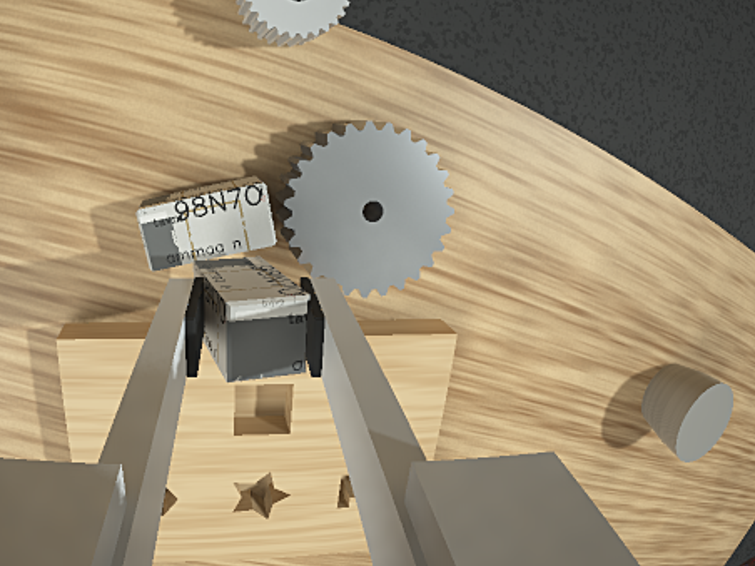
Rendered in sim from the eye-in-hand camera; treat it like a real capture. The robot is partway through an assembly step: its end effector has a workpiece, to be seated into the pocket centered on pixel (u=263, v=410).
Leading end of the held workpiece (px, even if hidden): (226, 290)
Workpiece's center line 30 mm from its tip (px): (264, 335)
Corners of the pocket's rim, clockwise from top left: (234, 385), (293, 383), (290, 433), (233, 435)
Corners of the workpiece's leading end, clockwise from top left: (195, 263), (256, 258), (255, 316), (197, 322)
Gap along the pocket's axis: 13 mm
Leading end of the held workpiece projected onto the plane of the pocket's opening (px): (223, 276)
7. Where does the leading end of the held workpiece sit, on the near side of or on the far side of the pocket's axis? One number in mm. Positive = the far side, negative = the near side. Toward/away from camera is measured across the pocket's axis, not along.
-42
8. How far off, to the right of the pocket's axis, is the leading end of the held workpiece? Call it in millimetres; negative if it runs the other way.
-2
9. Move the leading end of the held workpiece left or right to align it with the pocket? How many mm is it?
Right, 2 mm
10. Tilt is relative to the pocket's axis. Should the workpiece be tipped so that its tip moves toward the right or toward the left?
Its tip should move toward the right.
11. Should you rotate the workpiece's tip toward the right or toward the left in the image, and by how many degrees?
Toward the right, 10.3°
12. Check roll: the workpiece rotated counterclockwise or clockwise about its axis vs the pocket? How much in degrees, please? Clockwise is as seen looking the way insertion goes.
Counterclockwise, 1.2 deg
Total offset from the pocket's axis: 42 mm
